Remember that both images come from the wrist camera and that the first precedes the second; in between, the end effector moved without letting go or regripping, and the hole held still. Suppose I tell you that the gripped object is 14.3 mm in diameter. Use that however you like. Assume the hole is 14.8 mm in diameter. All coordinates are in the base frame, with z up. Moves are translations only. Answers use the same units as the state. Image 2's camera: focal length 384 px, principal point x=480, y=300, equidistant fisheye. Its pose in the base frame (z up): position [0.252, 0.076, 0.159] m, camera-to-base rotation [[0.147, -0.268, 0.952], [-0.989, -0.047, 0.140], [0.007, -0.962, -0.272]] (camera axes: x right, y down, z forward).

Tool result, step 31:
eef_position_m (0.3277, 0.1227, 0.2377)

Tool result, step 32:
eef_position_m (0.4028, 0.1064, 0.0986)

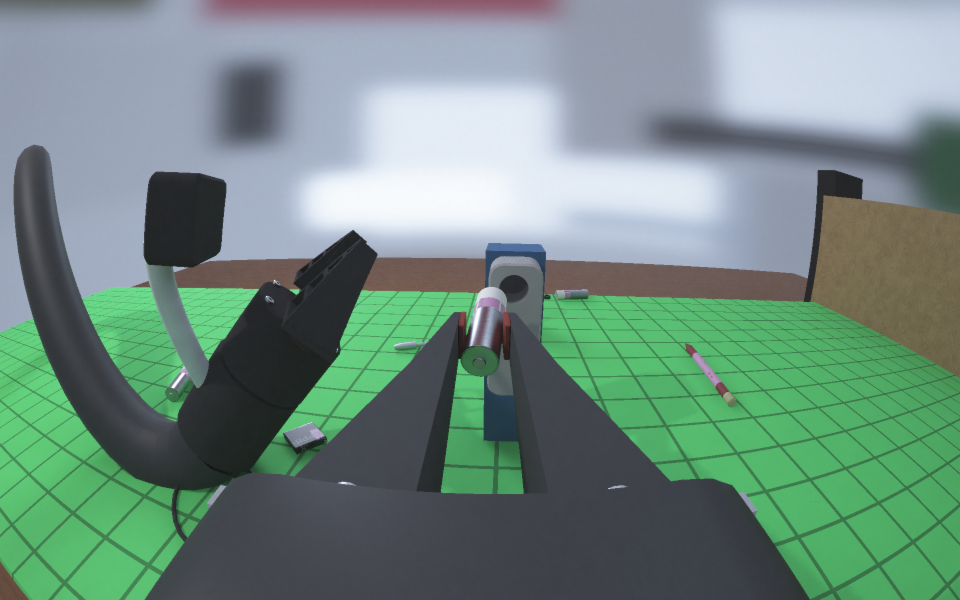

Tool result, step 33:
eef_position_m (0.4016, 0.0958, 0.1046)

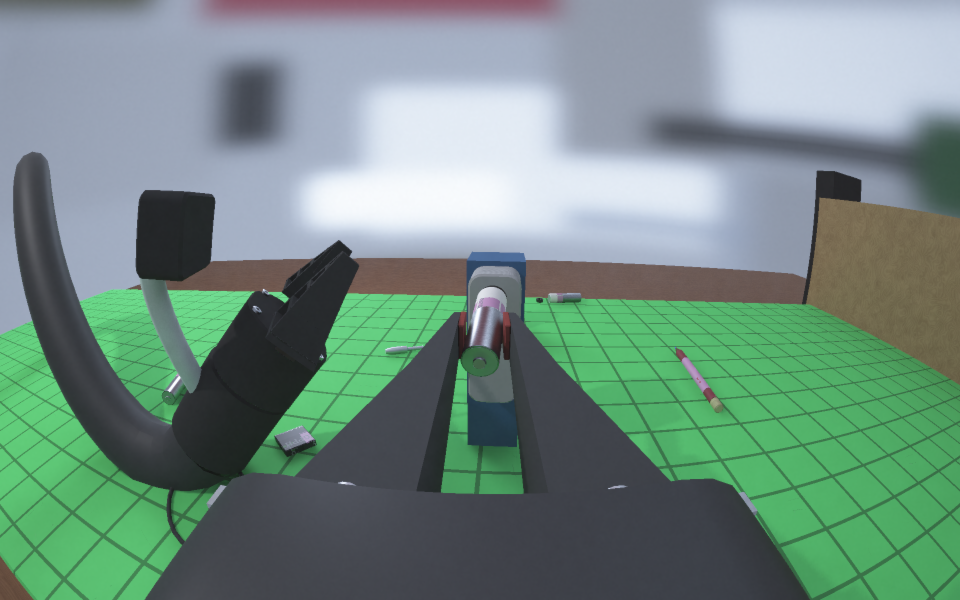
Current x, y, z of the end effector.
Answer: (0.4016, 0.0958, 0.1046)
